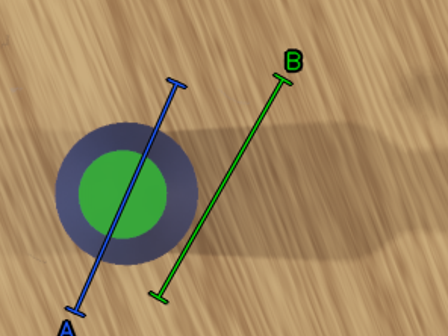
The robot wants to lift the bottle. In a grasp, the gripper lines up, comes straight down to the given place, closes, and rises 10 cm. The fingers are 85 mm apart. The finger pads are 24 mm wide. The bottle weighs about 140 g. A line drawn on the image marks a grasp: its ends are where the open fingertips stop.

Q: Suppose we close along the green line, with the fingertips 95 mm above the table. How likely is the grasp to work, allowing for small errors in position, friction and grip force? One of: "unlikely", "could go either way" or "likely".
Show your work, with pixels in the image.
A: Open fingertips: [158, 297] and [282, 79]
Way in: clear.
The fingers overlap it by 2 mm from their tips.
They only catch its edge, so the first finger pushes it aside.
Answer: unlikely
